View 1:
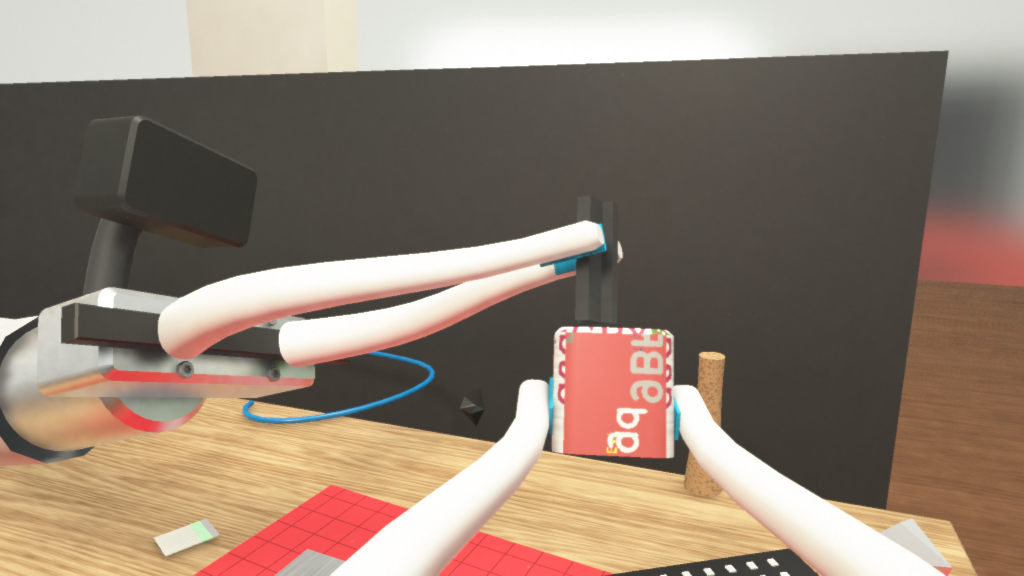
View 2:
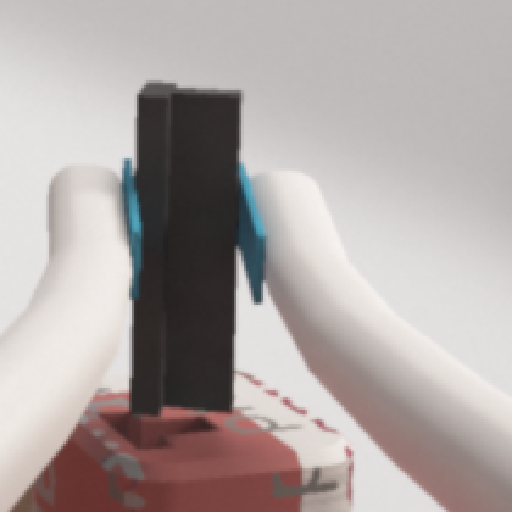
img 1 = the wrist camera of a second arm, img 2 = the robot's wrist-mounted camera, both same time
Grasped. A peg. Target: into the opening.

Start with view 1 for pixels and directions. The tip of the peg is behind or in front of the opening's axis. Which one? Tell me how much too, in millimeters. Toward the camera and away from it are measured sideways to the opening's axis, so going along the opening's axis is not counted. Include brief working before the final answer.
View 1: tip at (590, 322), opening at (595, 333)
View 2: tip at (183, 402), opening at (164, 426)
Let g be the gap along the axis, d the offset away from view 1's camera, and s the offset to the right in view 1
s ≈ -1.2 mm
In view 1 it looks 2.7 mm out along the axis: 1.0 g - 0.09 d = 2.7
In view 2 it looks 1.7 mm across the axis (right is positive): -0.92 d - 0.38 s = 1.7
Solving: g = 2.6 mm, d = -1.4 mm
So: 1.4 mm in front
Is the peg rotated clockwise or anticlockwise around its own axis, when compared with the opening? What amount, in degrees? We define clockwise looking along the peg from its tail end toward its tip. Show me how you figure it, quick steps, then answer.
Across its tip, its midline runs from (573, 322) to (608, 321)
Matched to the opening, that would run from (571, 321) to (610, 322)
So it's rolled about 31° clockwise
So: 31° clockwise
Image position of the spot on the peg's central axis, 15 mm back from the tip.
(591, 259)
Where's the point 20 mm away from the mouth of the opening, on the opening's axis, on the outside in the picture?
(597, 250)
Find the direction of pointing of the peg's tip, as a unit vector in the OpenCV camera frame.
[-0.04, 0.99, -0.16]
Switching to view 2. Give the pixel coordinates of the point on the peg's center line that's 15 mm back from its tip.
(187, 244)
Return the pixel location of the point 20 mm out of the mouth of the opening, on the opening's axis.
(169, 216)
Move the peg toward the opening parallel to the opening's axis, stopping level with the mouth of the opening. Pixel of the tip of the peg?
(182, 430)
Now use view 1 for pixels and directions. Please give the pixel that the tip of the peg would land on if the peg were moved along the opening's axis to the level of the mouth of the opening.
(590, 333)
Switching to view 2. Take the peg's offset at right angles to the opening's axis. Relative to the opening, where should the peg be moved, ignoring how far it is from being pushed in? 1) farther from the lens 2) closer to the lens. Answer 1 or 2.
1
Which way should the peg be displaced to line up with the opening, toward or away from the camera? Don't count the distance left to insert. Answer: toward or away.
away
